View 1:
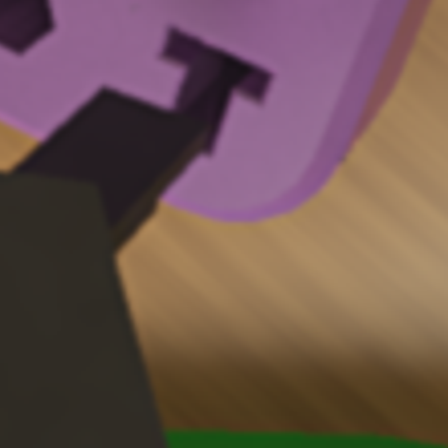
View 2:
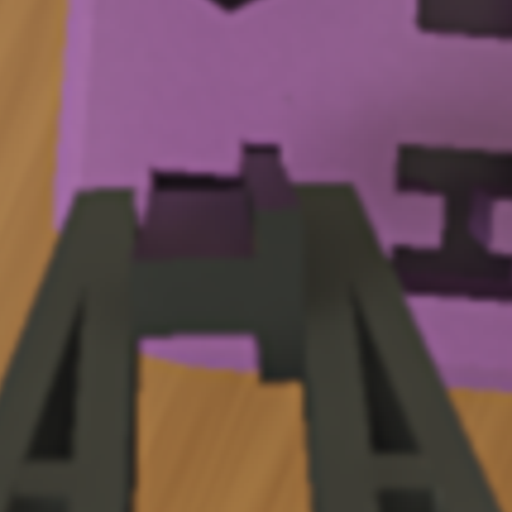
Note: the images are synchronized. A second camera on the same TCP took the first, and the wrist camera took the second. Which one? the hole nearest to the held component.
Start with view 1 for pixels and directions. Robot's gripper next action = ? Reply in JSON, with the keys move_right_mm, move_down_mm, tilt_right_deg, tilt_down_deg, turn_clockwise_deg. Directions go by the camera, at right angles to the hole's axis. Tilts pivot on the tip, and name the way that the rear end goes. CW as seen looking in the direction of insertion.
{"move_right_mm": 0.1, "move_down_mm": 0.0, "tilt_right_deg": 0, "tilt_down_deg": 0, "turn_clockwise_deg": 6}

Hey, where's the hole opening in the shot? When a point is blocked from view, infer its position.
(202, 97)

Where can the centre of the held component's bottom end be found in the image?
(144, 153)

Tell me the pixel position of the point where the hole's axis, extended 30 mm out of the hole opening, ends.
(37, 267)

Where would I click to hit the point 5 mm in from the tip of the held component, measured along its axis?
(117, 181)

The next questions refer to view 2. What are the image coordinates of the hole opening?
(214, 204)

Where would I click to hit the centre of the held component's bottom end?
(215, 220)

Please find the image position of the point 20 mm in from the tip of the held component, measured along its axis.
(216, 261)

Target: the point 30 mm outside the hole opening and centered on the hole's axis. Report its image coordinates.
(216, 260)

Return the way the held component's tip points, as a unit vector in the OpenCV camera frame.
[0.03, 0.03, 1.00]

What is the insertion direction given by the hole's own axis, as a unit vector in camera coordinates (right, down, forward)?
[0.03, 0.03, 1.00]

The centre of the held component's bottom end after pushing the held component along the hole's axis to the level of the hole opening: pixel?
(215, 202)

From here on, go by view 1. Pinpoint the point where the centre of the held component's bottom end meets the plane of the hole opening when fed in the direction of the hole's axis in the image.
(201, 96)
